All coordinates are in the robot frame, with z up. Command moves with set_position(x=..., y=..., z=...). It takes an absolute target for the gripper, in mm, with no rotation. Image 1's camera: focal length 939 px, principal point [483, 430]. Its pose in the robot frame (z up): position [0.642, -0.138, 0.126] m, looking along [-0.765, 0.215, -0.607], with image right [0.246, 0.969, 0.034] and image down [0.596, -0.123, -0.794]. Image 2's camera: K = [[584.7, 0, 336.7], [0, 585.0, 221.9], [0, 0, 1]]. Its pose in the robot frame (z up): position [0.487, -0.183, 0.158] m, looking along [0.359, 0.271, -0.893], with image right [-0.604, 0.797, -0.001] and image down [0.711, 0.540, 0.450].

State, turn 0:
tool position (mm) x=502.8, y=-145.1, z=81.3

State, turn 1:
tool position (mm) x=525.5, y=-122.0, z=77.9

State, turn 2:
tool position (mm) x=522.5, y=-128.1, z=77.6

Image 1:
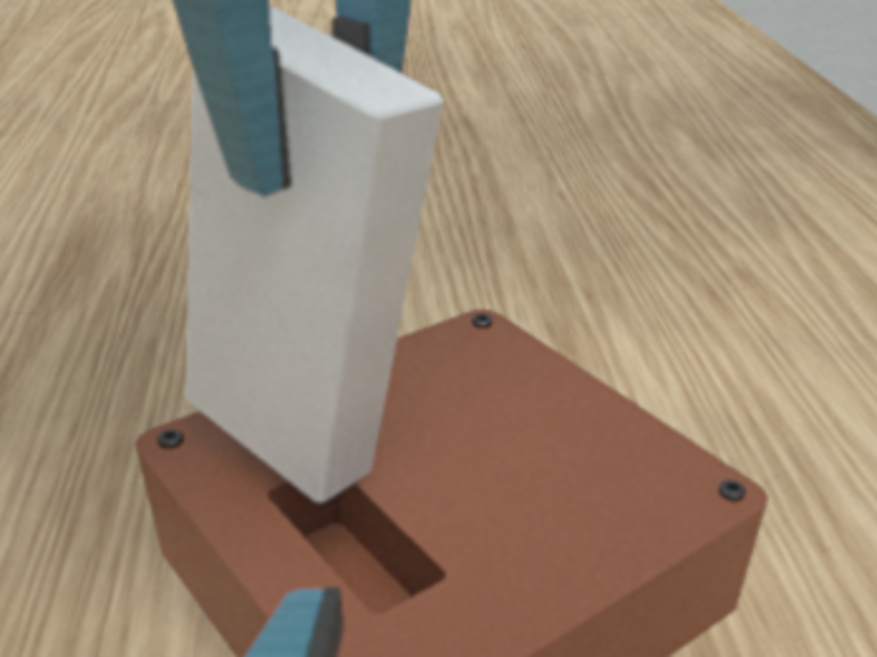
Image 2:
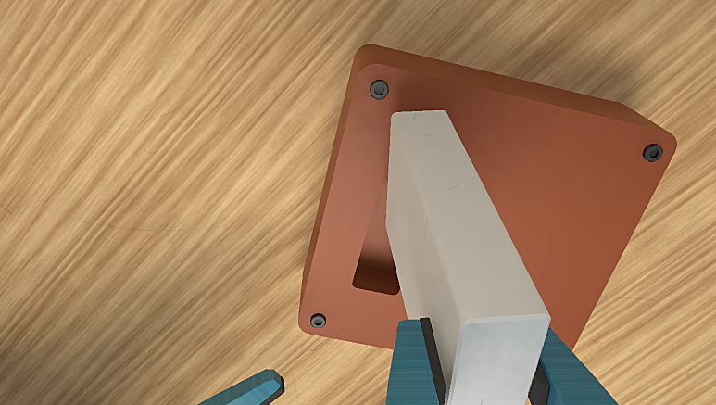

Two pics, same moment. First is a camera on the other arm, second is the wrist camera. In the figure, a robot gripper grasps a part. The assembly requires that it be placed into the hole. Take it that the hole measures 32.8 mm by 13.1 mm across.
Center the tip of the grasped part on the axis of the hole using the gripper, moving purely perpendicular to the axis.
set_position(x=541.8, y=-118.8, z=77.6)
